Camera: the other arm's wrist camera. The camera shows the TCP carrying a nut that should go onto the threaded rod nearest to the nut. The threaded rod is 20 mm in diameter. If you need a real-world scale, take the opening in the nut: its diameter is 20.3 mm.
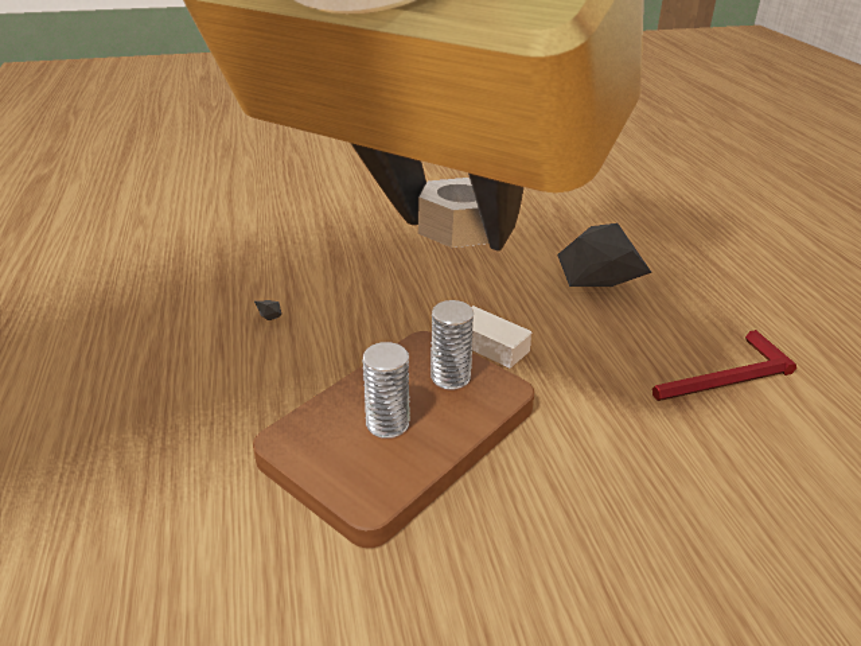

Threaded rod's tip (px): (452, 311)
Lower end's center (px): (458, 229)
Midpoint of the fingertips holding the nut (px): (460, 225)
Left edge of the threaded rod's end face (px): (433, 310)
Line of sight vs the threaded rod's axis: 56°
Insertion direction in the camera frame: [-0.01, 0.82, 0.57]
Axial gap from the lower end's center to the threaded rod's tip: 40.9 mm
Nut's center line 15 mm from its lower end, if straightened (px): (459, 198)
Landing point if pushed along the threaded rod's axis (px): (455, 308)
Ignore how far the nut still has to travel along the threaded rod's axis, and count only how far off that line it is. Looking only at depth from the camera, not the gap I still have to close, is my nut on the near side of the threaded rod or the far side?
It's on the far side.
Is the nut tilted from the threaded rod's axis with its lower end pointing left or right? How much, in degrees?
Left, 2°
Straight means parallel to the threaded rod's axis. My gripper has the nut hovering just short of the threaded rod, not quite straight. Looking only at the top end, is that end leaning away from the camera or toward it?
Away from the camera.
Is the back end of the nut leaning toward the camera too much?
No
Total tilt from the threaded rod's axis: 3°
